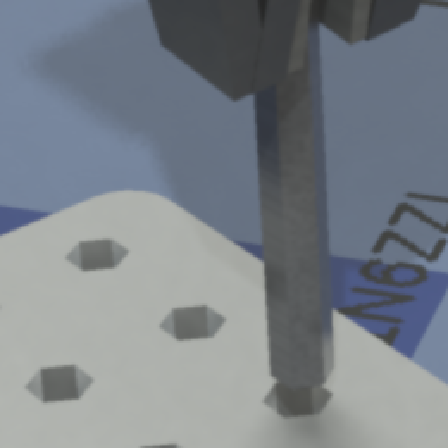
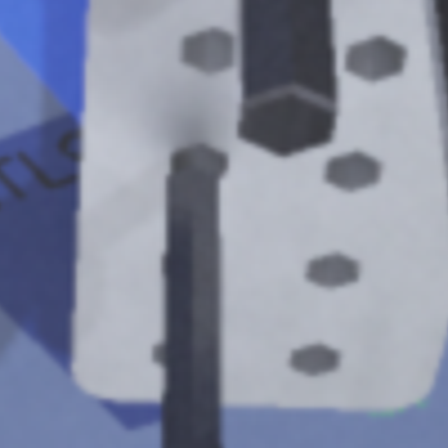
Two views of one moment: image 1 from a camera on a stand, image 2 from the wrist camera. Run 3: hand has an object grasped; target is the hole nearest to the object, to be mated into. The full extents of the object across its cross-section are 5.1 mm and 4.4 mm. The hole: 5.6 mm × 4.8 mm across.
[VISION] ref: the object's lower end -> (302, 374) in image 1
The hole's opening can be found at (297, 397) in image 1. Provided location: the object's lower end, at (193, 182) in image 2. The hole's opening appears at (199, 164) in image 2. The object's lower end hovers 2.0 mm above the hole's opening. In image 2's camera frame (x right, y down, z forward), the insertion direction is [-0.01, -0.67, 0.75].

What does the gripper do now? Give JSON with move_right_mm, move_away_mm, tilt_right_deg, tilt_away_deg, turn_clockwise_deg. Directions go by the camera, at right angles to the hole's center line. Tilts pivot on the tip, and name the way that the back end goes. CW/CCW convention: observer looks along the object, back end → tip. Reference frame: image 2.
{"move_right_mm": 0.5, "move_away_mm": 0.1, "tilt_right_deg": 0, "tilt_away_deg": 0, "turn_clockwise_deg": 4}
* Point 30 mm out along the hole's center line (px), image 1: (279, 54)
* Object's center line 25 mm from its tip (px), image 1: (287, 88)
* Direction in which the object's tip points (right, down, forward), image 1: [0.07, 0.90, 0.43]
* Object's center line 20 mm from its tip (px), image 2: (192, 391)
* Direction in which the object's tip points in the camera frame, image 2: [-0.01, -0.67, 0.75]
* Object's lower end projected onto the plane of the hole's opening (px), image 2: (193, 163)
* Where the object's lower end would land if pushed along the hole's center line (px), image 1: (303, 395)
